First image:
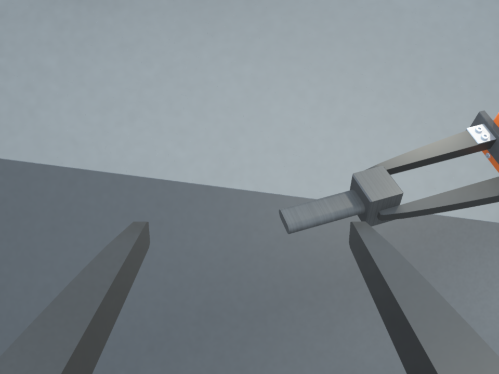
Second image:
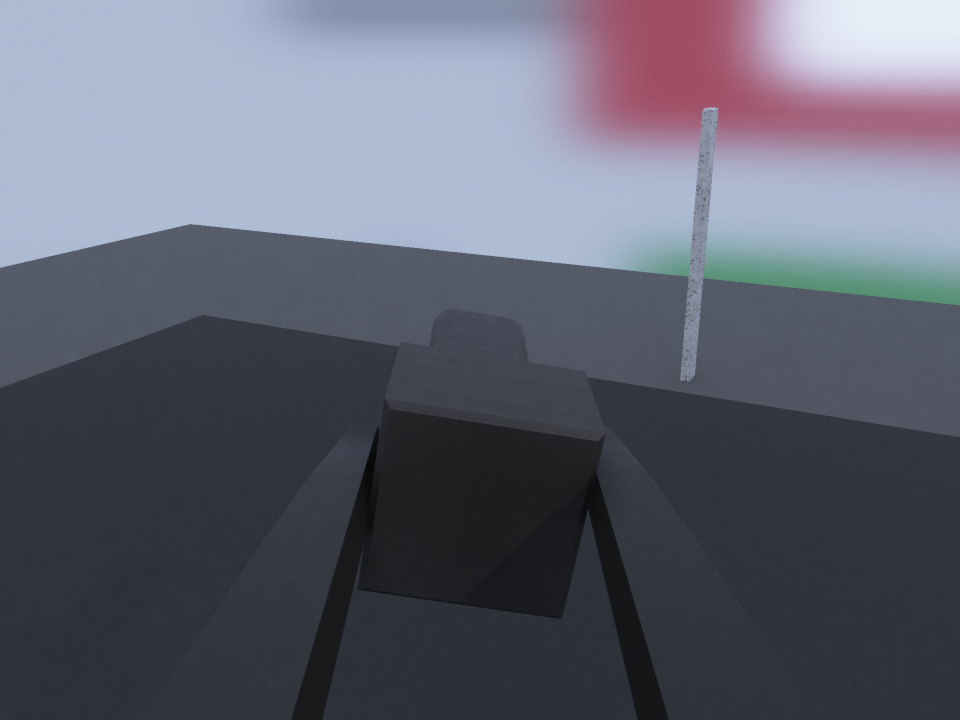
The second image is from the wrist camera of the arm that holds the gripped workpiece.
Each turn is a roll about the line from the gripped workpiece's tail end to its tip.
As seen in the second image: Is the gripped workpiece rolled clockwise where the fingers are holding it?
Yes
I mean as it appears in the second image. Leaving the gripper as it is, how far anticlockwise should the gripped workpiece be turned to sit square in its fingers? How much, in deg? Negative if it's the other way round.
9.6
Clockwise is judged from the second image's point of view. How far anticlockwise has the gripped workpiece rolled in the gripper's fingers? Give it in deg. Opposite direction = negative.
-9.6
